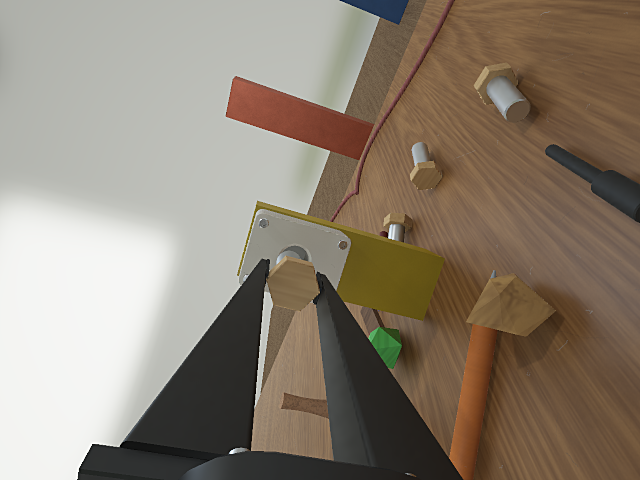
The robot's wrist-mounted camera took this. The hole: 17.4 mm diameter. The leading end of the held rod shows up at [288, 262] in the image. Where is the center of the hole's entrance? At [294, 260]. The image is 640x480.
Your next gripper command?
Move the held rod 4 mm to the right and 2 mm toward the bottom of the picture. Then push it straight in.

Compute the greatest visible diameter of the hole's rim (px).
29 px

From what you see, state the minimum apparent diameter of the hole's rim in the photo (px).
27 px

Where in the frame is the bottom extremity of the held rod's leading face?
[289, 272]

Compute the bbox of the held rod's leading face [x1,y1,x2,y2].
[277, 251, 299, 272]

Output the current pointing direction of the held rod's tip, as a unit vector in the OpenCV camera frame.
[-0.13, -0.18, 0.98]

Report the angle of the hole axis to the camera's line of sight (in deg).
15°

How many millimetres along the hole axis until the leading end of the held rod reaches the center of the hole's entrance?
Can't tell exactly when looking along the axis: probably 0 to 23 mm. A look from the side would settle it.

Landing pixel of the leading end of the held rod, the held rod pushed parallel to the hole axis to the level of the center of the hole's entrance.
[287, 257]
